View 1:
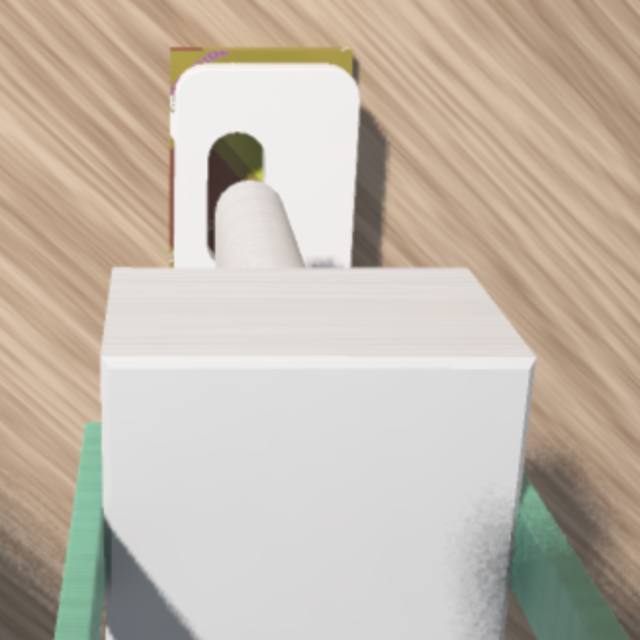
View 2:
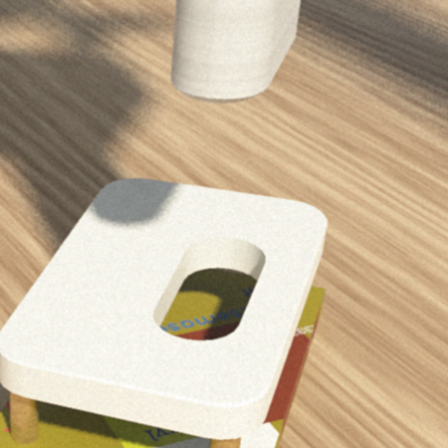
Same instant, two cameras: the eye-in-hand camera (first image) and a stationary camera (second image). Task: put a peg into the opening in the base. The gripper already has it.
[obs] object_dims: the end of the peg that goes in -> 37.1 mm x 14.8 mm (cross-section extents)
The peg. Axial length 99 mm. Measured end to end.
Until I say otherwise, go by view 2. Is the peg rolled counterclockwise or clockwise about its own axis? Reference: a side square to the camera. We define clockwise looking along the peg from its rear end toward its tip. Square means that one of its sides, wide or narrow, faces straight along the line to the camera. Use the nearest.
clockwise
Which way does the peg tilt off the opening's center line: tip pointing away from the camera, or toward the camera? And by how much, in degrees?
0°
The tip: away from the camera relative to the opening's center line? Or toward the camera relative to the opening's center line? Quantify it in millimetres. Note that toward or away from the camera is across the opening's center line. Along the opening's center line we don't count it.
away, 0.1 mm
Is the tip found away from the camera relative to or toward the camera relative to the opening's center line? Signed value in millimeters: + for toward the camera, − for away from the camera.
-0.1
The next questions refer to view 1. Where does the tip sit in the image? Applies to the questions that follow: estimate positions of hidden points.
x=248, y=260
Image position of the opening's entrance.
x=235, y=202
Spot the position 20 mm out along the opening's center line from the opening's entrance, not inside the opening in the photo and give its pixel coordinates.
x=241, y=227
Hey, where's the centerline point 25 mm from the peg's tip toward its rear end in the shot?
x=258, y=306
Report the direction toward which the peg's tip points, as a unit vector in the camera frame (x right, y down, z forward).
[0.01, -0.28, 0.96]
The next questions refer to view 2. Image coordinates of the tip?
x=234, y=62
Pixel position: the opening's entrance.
x=211, y=285
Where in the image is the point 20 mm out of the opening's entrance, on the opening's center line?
x=221, y=185
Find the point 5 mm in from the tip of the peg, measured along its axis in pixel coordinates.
x=238, y=31
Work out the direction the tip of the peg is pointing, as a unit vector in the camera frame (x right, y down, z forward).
[0.03, 0.81, 0.59]
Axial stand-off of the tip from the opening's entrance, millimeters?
41.5 mm
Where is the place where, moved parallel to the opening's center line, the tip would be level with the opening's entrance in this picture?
x=211, y=285
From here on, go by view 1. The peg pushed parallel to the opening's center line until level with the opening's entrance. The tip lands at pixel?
x=235, y=202
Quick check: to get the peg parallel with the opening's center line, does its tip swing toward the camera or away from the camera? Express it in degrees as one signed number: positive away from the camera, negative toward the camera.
0
